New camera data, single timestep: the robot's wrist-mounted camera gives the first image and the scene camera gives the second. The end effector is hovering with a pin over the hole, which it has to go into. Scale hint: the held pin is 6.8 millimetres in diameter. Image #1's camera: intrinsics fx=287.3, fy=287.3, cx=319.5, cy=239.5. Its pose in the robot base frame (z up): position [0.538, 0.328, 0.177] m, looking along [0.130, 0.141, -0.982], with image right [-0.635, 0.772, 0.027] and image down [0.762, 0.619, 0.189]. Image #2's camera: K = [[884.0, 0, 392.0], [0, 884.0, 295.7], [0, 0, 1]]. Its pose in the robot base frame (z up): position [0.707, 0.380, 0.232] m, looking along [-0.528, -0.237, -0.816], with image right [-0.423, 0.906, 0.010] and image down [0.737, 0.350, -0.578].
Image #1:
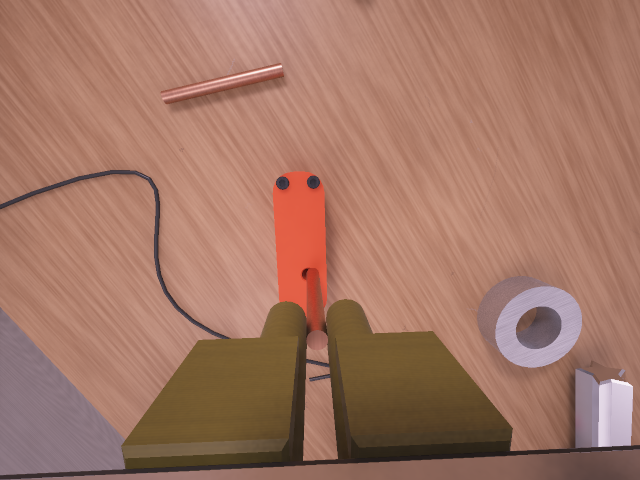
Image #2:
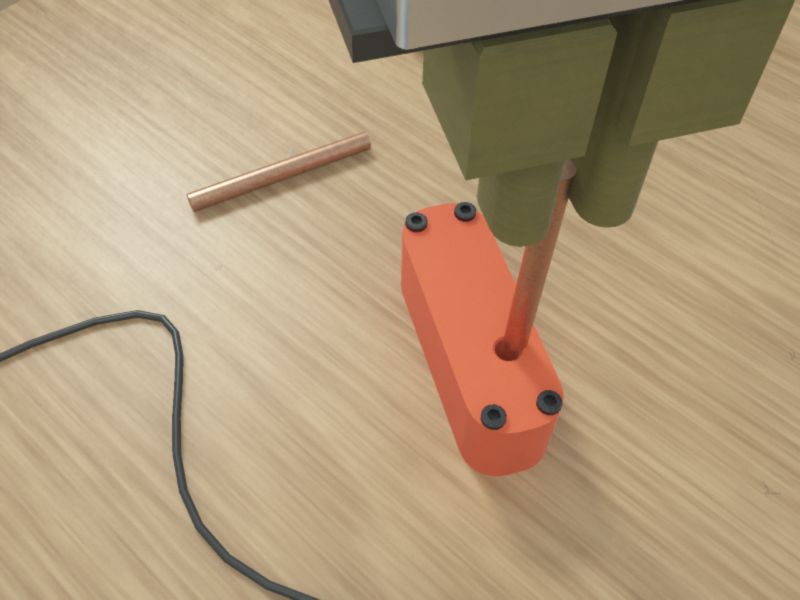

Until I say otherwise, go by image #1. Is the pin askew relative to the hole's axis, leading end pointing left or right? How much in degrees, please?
left, 1°

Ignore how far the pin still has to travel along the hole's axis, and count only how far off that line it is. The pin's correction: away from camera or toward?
Away from the camera.

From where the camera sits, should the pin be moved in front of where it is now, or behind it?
behind
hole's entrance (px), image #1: (308, 274)
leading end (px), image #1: (312, 273)
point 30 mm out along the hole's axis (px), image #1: (307, 295)
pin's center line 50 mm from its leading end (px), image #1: (315, 315)
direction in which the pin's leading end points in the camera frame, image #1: [-0.04, -0.19, 0.98]
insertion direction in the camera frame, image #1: [-0.03, -0.19, 0.98]
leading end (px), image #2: (515, 340)
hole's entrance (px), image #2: (507, 348)
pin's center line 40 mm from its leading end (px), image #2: (539, 248)
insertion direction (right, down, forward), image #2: [-0.01, 0.58, 0.82]
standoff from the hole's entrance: 1.7 mm
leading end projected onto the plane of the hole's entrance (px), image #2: (514, 343)
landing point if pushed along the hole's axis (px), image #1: (312, 272)
